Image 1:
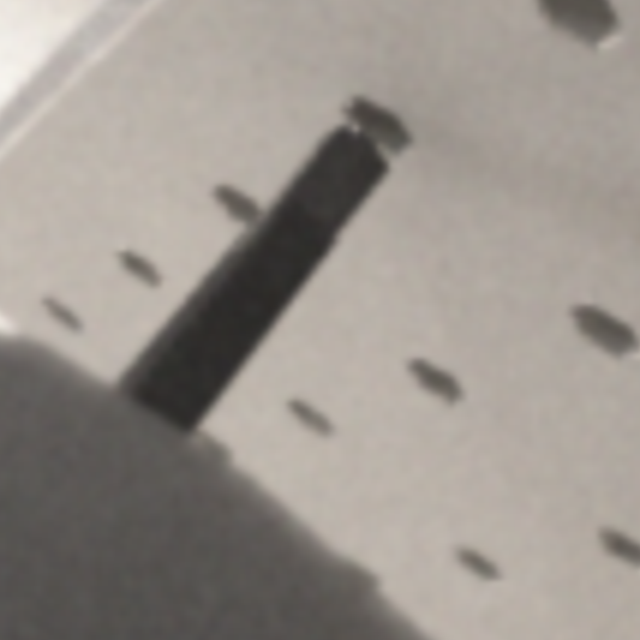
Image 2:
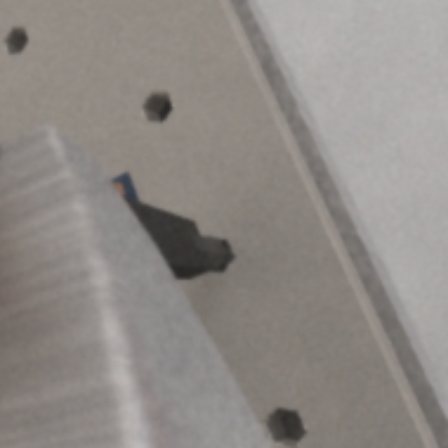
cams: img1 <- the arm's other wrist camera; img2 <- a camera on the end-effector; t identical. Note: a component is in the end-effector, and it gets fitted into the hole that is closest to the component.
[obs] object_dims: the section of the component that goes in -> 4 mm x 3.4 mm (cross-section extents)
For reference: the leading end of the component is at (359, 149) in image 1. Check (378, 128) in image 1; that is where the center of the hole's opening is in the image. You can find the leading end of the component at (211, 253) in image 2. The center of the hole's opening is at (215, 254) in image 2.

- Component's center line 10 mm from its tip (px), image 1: (236, 303)
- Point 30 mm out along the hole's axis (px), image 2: (78, 230)
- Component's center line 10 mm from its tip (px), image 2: (171, 246)
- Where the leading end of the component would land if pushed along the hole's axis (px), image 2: (216, 254)
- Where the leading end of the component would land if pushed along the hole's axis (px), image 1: (377, 126)
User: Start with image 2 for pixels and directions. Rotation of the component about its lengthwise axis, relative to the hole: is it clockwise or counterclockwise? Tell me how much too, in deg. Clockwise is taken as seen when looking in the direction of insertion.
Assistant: 0°
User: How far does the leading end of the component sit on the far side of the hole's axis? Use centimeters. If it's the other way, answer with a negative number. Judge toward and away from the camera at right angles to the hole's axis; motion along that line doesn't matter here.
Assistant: -0.01
